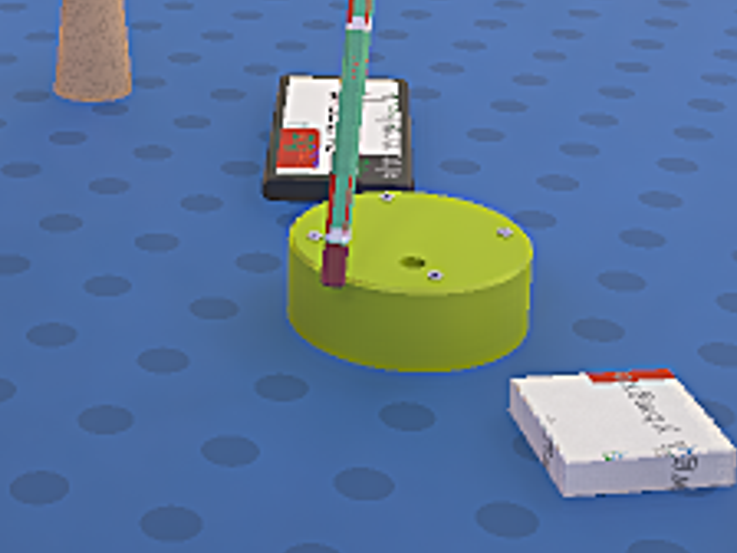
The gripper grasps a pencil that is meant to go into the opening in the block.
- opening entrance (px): (412, 262)
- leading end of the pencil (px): (332, 286)
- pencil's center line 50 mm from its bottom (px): (349, 115)
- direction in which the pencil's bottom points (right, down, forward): [-0.11, 0.99, -0.03]
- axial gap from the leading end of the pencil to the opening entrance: 1.0 mm
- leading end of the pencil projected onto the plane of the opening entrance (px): (332, 289)
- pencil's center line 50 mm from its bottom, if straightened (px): (337, 124)
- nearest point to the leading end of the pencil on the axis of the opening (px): (412, 259)
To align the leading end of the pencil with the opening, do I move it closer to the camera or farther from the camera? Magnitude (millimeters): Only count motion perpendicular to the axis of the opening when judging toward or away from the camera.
Hard to tell from this view: somewhere between 14.0 mm farther and 25.0 mm farther. I'd look again from closer, or from another side.
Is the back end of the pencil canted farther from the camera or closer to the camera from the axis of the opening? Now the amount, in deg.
farther, 18°
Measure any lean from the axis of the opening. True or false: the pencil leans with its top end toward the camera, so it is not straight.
False
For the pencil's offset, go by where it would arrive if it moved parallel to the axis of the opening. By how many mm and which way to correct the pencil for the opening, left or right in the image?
23.3 mm right
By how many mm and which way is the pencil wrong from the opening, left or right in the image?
23.3 mm left
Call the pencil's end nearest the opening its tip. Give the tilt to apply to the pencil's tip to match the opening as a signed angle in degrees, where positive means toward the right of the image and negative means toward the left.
+4°
